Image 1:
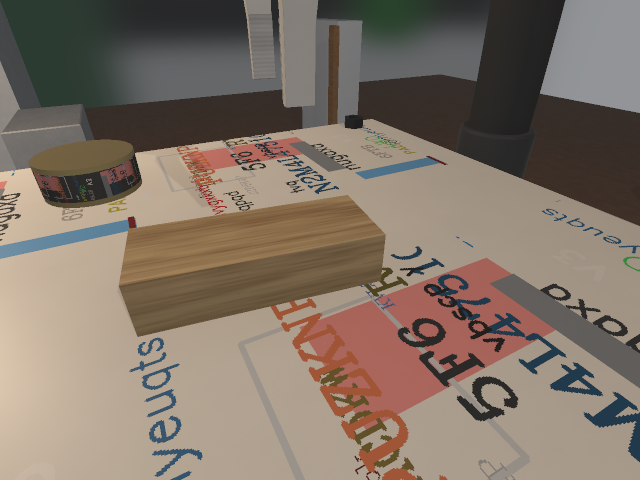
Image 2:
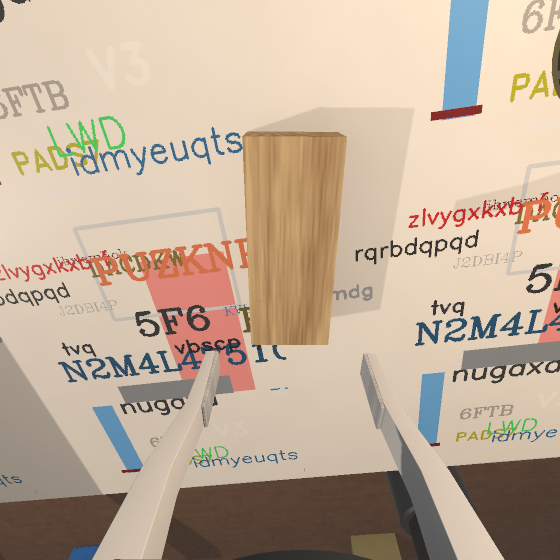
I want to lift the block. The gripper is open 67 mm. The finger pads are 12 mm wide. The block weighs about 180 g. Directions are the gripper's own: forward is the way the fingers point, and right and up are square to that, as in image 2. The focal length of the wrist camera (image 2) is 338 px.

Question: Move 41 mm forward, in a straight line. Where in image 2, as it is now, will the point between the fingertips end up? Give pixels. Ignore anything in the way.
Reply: (288, 313)

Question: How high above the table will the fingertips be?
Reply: 74 mm

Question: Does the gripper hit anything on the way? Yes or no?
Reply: No

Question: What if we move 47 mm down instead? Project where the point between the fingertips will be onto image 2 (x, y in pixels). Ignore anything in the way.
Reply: (287, 430)

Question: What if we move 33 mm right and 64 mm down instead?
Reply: (345, 450)
